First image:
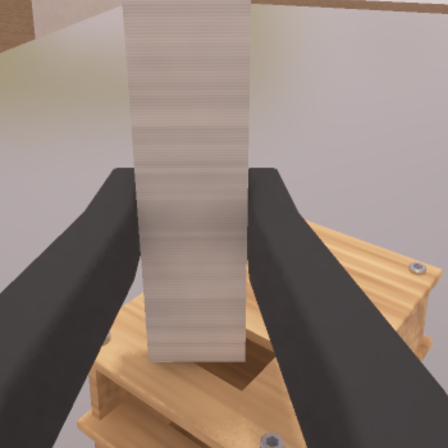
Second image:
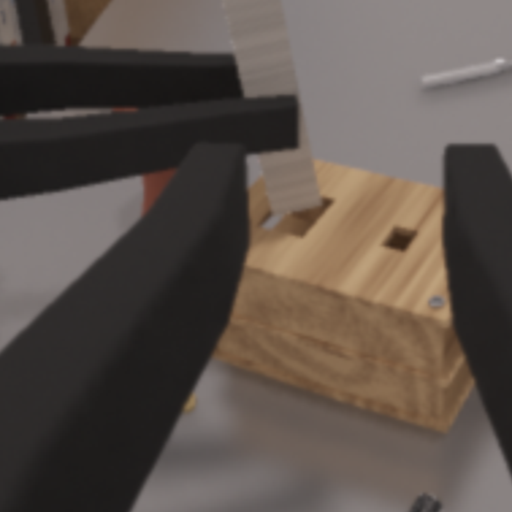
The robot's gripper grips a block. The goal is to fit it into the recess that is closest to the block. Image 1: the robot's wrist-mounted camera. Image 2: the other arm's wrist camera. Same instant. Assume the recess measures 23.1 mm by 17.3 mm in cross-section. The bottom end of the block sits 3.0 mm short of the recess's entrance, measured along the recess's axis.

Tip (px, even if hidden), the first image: (197, 337)
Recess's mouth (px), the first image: (224, 347)
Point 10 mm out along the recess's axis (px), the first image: (224, 312)
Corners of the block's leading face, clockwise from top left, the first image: (158, 315), (239, 314), (241, 361), (152, 361)
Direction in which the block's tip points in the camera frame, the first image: [0.01, 0.91, 0.42]
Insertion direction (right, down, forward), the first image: [0.00, 0.94, 0.33]
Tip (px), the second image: (292, 194)
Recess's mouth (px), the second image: (296, 212)
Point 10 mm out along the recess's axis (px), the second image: (294, 187)
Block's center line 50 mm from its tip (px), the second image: (263, 61)
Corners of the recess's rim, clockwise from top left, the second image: (290, 188), (336, 199), (302, 238), (255, 225)
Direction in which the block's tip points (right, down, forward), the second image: [0.13, 0.88, 0.45]
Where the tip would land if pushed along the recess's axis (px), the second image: (293, 201)
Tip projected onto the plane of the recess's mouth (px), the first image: (198, 347)

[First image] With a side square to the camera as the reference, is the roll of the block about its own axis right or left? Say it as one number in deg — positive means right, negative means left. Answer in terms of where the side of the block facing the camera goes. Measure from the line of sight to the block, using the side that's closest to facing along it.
-3

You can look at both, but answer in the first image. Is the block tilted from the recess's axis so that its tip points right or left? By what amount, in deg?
0 deg

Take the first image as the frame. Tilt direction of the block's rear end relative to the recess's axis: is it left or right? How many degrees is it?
0 deg

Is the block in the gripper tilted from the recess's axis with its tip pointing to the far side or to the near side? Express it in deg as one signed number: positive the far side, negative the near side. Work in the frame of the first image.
6

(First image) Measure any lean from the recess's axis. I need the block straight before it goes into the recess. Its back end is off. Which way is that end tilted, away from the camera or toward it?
Toward the camera.

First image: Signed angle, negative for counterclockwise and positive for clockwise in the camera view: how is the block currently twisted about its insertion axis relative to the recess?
-38°

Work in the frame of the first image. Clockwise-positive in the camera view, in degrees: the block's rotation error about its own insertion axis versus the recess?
-38°

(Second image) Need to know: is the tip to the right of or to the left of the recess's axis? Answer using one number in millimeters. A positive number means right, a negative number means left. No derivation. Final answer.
-0.7

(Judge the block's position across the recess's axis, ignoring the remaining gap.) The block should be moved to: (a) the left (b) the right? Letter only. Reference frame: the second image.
b
